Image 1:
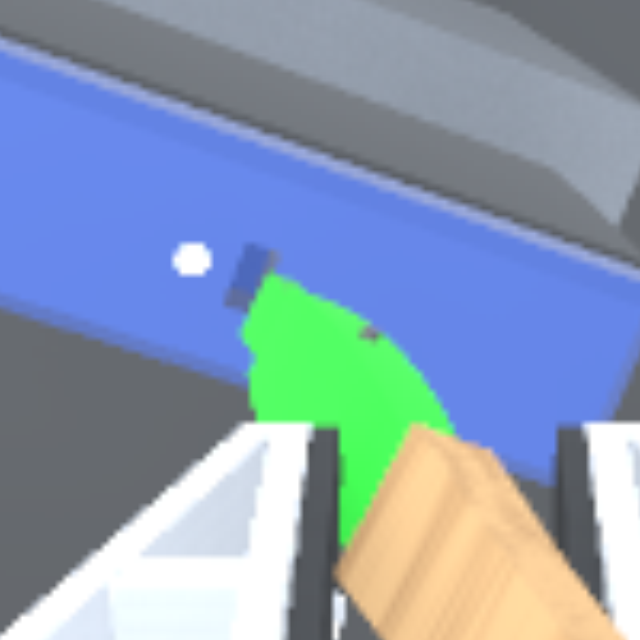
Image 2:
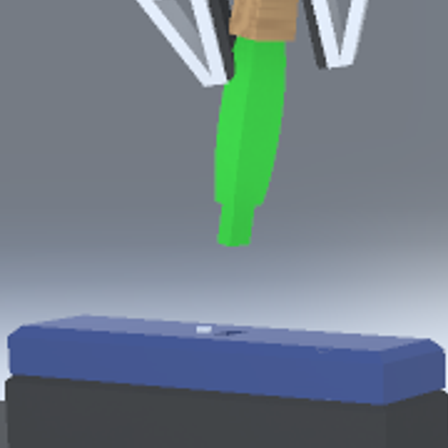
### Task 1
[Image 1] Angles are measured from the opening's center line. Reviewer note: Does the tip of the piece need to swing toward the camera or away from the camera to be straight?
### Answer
The tip needs to swing 6.8° away from the camera.

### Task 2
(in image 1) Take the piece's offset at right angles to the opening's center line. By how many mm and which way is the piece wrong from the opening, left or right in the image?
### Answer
1 mm right

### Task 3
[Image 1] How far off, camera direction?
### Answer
1 mm too close to the camera.

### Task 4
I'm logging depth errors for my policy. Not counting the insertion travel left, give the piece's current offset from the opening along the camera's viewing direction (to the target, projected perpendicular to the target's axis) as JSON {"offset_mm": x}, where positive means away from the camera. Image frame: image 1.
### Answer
{"offset_mm": -1}

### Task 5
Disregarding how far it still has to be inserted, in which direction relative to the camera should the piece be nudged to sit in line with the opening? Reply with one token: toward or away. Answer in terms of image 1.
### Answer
away

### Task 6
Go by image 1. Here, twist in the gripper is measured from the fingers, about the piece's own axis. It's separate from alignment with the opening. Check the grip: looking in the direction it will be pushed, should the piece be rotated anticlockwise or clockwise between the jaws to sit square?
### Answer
It should be rotated anticlockwise between the jaws.

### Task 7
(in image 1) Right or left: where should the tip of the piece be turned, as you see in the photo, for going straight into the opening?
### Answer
right

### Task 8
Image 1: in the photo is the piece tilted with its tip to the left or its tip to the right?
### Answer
left
